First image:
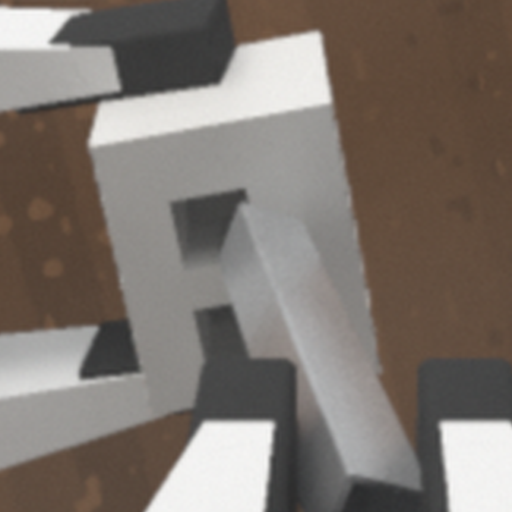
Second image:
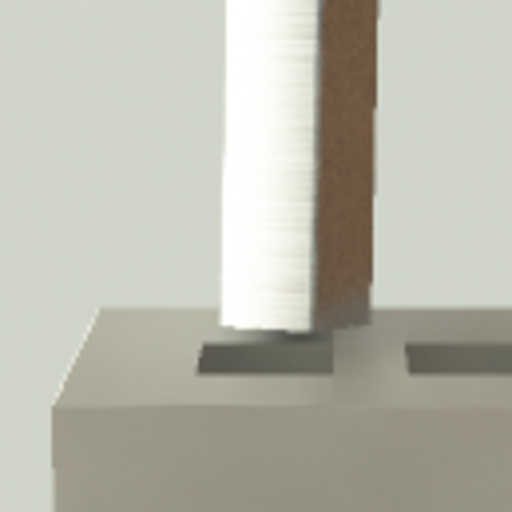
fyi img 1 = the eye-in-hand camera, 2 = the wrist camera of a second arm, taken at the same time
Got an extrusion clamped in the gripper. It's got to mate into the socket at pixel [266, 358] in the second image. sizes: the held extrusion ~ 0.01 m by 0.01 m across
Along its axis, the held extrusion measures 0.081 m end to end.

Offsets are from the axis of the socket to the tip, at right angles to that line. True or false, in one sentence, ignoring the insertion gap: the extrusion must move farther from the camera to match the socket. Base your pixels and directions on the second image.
False, it must not move farther from the camera.
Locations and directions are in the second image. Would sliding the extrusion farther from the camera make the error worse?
Yes
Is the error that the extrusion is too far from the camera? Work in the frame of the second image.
Yes
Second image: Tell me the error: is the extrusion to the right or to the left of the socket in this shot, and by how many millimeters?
To the right, 3 millimeters
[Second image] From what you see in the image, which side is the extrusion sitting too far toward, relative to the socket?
The right
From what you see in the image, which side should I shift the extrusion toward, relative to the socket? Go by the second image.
The left
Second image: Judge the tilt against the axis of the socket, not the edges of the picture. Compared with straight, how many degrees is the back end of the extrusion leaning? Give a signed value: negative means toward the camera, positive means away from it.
+8°
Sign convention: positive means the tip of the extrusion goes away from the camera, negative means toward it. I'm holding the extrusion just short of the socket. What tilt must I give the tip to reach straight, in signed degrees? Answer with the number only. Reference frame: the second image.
8
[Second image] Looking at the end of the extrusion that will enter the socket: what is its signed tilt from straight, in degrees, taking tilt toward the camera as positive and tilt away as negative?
8°
